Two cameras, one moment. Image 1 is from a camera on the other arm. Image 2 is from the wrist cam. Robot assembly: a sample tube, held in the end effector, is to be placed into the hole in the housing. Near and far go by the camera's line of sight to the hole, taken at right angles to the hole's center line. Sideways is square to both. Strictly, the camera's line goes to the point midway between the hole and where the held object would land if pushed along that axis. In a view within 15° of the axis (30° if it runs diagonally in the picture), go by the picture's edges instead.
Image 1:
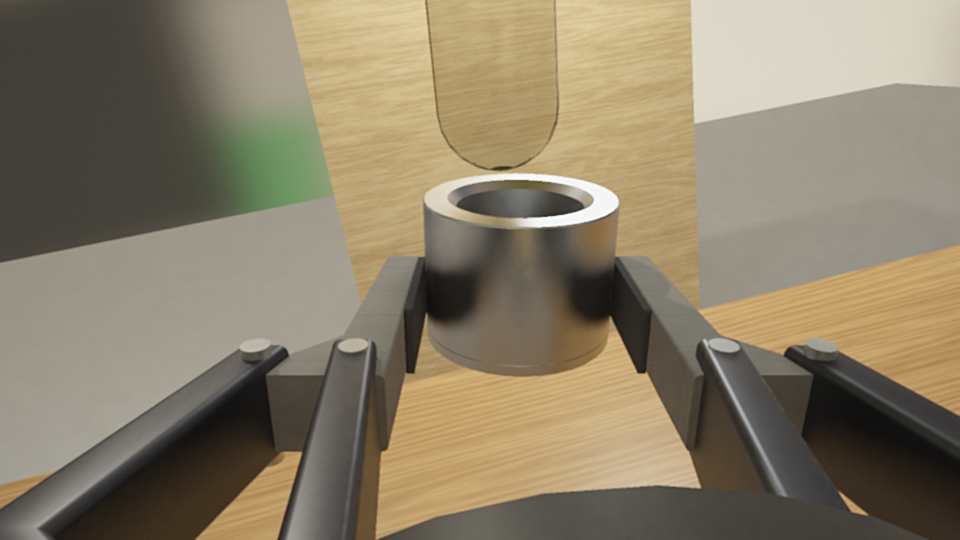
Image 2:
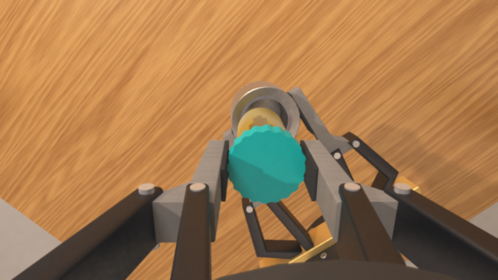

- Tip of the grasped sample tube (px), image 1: x=501, y=168
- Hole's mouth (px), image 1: x=520, y=196
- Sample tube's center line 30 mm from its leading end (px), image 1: x=491, y=23
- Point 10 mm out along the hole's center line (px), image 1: x=521, y=151
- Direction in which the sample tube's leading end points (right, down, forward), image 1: [0.08, 0.93, 0.37]
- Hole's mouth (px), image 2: x=266, y=121
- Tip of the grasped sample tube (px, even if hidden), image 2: x=259, y=124
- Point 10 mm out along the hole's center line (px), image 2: x=268, y=125
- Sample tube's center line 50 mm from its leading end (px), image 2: x=264, y=154
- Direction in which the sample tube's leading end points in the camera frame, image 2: [-0.01, -0.32, 0.95]
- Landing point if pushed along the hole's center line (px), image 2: x=258, y=122
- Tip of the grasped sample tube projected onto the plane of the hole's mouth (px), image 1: x=501, y=194

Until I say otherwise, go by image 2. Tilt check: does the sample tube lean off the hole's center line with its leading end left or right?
Right

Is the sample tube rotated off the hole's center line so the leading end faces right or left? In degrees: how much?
Right, 5 degrees

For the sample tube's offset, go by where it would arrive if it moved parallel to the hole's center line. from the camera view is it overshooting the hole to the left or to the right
to the left

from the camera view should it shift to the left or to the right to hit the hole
to the right

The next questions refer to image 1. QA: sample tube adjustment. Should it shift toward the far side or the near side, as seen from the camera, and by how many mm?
Near side, 2 mm

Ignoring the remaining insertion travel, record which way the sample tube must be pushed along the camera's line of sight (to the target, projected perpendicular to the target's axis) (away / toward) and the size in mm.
Toward, 2 mm
